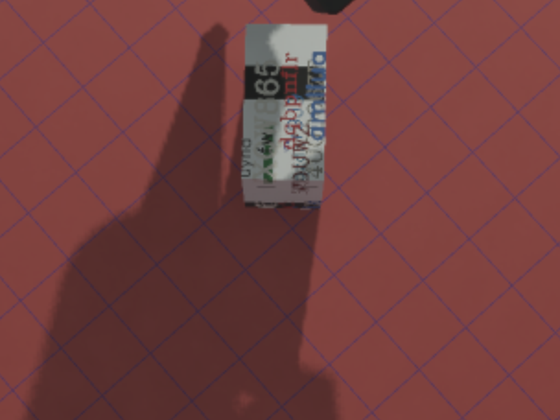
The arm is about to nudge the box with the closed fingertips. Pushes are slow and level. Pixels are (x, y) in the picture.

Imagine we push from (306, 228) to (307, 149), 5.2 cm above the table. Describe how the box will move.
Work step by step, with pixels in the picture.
In the picture, it goes mostly up.
The center of mass is at (284, 119). Projected to the push's height, it's at (284, 113).
The push's line passes right of the center of mass.
Pushing up, right of the center of mass, turns it counterclockwise.
Answer: It slides, and turns counterclockwise by about 20° (seen from above).
